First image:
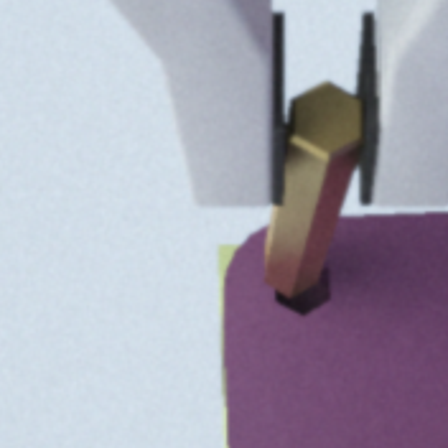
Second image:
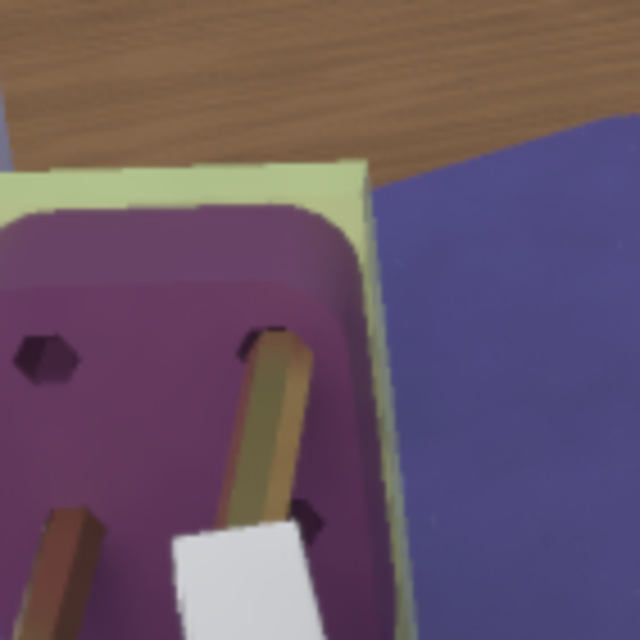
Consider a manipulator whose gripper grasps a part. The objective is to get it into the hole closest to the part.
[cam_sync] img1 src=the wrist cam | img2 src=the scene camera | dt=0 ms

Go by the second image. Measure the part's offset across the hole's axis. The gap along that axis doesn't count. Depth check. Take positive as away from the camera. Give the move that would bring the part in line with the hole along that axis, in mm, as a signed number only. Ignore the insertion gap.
+2.4
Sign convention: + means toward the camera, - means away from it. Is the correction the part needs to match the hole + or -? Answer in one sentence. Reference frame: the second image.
The correction is -.
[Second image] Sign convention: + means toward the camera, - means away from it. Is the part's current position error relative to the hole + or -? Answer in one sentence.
The error is +.
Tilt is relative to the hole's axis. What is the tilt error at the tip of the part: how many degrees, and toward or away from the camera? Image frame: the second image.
3° toward the camera
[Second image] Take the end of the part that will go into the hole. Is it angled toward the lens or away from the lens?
Toward the lens
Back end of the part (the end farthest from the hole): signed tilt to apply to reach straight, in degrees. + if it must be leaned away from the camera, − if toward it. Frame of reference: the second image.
-3°
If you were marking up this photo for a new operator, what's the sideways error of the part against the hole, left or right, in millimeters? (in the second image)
Right, 1.5 mm
